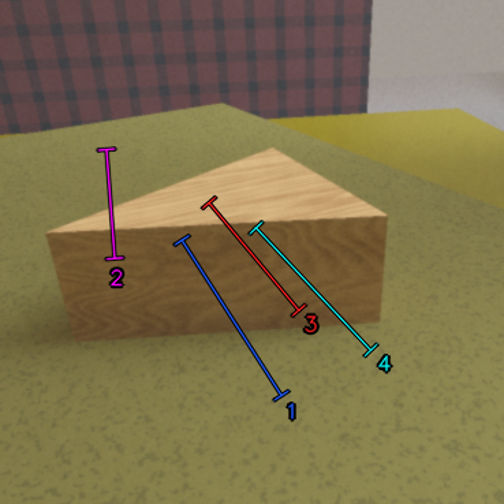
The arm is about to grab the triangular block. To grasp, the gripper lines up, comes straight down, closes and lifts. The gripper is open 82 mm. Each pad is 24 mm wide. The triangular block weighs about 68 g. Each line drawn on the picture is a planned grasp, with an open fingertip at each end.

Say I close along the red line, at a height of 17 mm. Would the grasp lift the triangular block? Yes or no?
Yes
